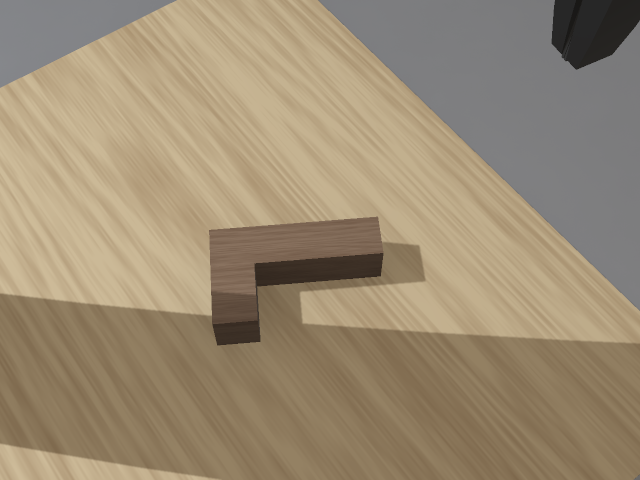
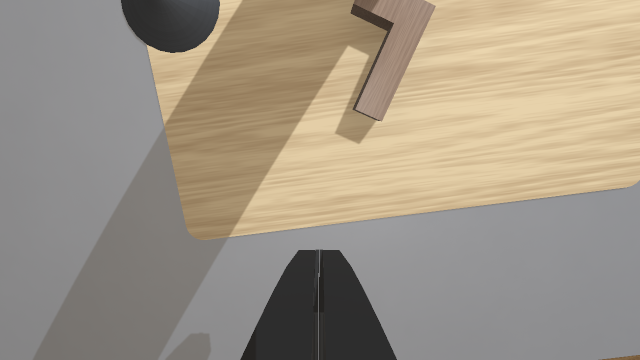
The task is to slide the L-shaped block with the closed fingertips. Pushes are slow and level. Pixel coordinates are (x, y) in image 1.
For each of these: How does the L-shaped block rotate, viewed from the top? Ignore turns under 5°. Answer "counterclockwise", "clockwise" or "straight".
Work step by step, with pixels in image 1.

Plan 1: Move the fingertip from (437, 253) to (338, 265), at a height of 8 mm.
Center of mass: (280, 266)
Looking along the push, its line passes 1 mm left of the center of mass.
That leaves almost no lever to turn it.
Answer: straight
